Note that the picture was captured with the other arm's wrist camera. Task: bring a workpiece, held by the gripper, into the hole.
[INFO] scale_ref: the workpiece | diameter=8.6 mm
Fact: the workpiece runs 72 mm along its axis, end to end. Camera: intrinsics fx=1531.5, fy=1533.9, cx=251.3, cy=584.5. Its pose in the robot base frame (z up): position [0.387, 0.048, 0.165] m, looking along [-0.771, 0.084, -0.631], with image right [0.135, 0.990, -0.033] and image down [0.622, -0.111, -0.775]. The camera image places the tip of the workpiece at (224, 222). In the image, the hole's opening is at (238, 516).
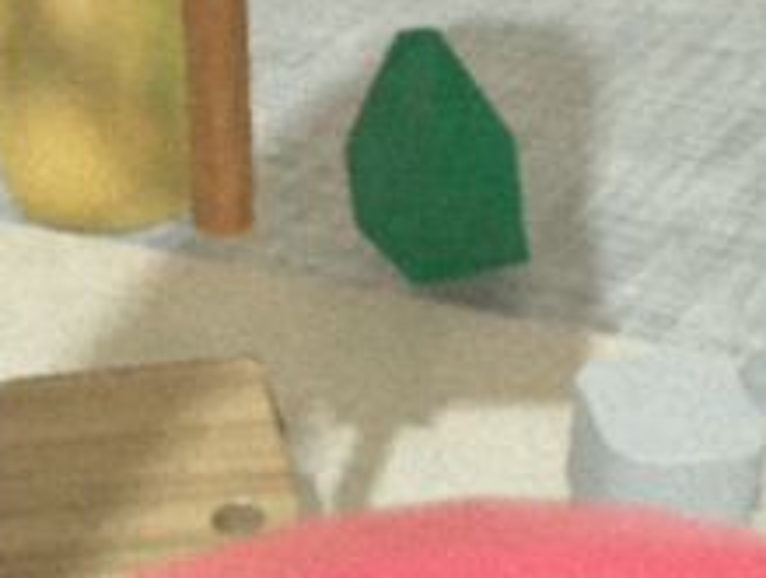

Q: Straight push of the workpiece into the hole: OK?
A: Yes. It's lined up and straight, so guide it straight in.
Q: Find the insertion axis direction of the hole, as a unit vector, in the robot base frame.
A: [0.00, 0.00, -1.00]
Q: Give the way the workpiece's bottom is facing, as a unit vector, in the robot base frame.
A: [0.00, 0.00, -1.00]
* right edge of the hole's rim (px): (265, 515)
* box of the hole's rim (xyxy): [211, 500, 265, 532]
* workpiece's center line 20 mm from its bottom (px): (218, 84)
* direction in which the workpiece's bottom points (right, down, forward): [0.03, 0.77, 0.63]
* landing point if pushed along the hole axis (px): (238, 516)
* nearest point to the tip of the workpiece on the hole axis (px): (224, 222)
